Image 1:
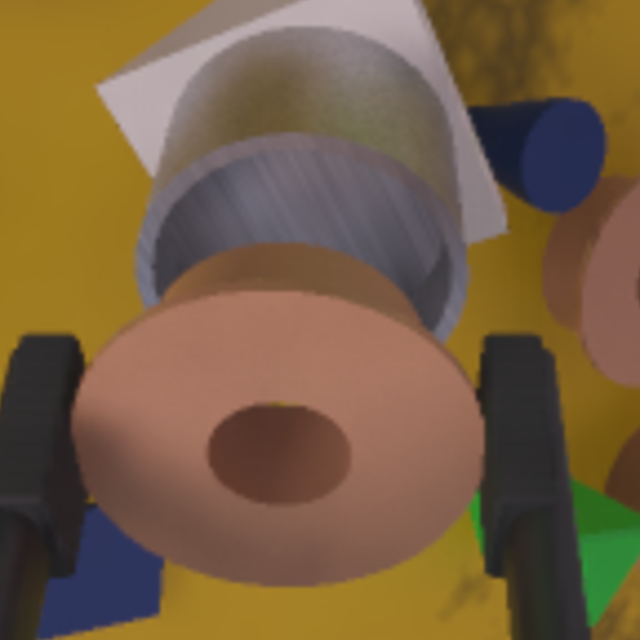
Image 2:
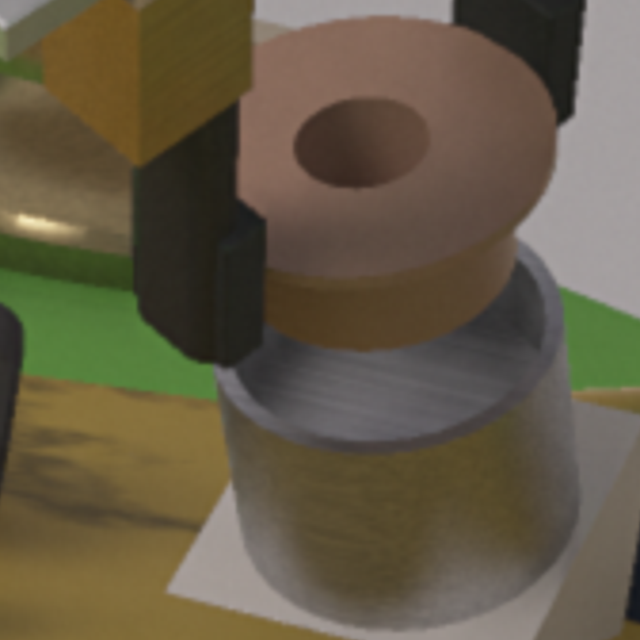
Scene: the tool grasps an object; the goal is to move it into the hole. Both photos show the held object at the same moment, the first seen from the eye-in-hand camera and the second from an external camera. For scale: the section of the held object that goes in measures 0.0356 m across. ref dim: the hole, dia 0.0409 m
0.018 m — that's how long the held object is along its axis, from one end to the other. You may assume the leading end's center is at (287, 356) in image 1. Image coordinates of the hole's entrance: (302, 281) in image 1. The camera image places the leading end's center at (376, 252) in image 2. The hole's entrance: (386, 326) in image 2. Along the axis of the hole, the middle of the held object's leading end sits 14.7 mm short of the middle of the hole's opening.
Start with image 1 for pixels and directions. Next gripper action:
It's lined up and straight, so guide it straight in.
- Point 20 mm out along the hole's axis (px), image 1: (295, 374)
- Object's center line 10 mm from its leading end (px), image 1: (283, 408)
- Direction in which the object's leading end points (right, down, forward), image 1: [0.00, -0.65, 0.76]
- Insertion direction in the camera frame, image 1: [0.00, -0.65, 0.76]
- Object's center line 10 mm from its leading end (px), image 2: (368, 192)
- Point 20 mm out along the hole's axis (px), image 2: (371, 210)
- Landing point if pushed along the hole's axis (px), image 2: (387, 336)
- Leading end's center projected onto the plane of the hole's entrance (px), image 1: (293, 289)
